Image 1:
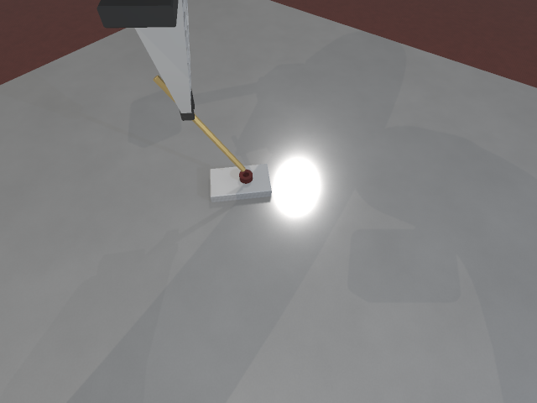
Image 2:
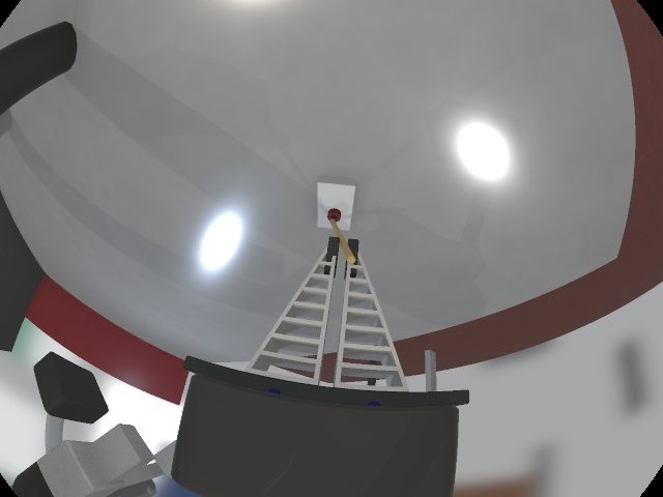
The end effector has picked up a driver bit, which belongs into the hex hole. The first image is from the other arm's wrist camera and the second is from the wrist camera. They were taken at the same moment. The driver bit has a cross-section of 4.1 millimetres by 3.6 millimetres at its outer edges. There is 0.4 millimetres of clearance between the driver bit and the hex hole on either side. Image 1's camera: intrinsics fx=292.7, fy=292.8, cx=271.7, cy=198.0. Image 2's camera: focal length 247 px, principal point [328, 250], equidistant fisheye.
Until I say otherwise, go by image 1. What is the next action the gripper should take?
Swing the driver bit's back end 32° to the right and 11° toward the viewer, pivoting on its tip. Shift the driver bit 0.0012 m to the right and 0.0006 m away from the viewer. Then guide it straight in.
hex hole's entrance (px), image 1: [245, 174]
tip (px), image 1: [243, 170]
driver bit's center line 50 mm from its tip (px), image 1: [197, 121]
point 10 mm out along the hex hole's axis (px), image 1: [245, 165]
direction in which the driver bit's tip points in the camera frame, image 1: [0.53, 0.56, 0.63]
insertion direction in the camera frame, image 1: [-0.02, 0.58, 0.81]
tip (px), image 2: [332, 221]
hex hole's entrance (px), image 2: [333, 217]
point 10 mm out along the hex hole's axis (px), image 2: [332, 226]
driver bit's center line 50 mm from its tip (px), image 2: [341, 239]
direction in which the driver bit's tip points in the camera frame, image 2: [-0.08, -0.31, 0.95]
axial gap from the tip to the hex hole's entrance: 0.0058 m
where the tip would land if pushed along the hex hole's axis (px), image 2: [333, 216]
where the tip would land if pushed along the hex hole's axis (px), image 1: [244, 175]
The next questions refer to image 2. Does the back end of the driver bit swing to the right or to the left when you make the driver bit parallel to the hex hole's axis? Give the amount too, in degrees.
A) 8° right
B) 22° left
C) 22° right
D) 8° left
D
